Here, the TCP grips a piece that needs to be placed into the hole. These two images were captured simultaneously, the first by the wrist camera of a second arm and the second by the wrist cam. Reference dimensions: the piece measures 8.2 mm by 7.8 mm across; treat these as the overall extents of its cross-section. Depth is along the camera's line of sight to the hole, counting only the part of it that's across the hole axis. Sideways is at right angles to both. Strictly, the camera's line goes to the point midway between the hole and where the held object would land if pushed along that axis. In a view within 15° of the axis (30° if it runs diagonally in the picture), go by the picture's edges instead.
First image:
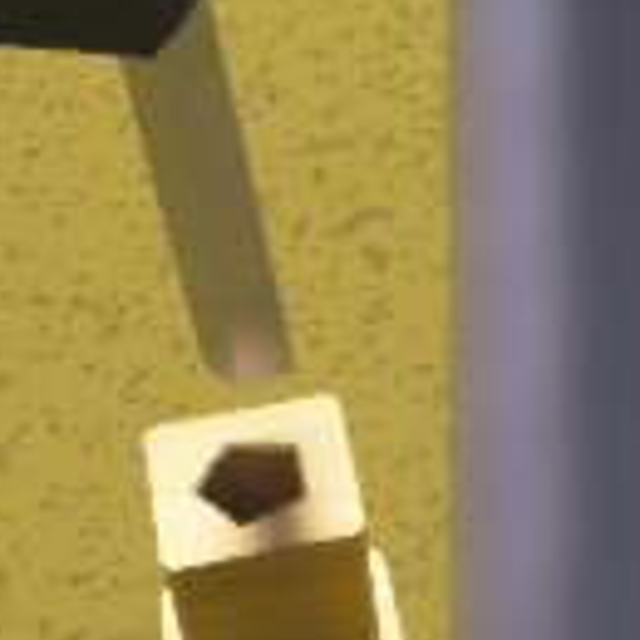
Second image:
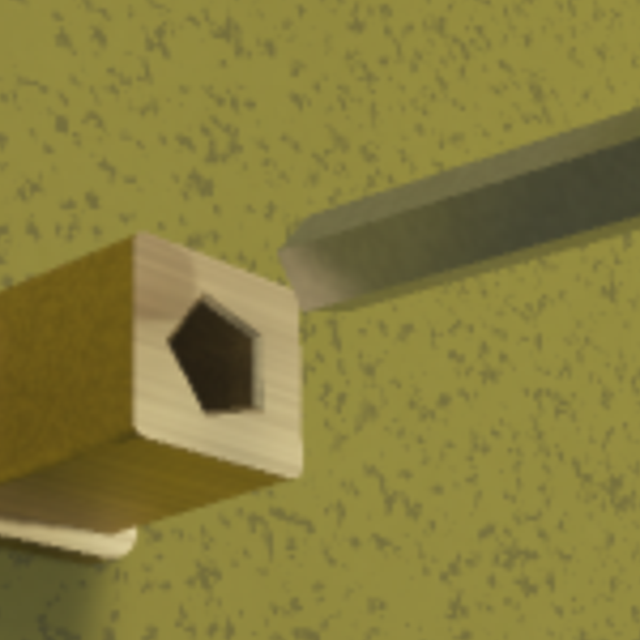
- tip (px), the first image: [253, 358]
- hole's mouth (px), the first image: [252, 479]
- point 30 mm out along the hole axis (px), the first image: [202, 220]
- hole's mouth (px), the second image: [221, 358]
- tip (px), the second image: [316, 269]
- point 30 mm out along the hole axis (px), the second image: [512, 253]
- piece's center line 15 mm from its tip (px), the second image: [454, 227]
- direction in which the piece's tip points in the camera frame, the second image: [-0.82, 0.13, 0.55]
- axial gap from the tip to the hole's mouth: 8.7 mm
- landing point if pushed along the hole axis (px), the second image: [239, 298]
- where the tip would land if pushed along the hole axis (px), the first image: [266, 428]
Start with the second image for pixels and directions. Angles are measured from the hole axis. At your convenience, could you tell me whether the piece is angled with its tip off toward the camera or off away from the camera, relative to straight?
Away
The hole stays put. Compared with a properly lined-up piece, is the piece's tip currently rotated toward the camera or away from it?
The tip is rotated 5° away from the camera.
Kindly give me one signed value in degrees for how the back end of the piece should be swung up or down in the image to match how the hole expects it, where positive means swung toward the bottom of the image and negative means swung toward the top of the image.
-3°
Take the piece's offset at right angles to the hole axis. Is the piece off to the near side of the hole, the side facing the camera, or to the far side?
far
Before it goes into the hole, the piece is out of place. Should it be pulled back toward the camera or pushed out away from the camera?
Pulled back
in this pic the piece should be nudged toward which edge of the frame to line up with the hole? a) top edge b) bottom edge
b
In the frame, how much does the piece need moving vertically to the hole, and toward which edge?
3.9 mm, toward the bottom edge
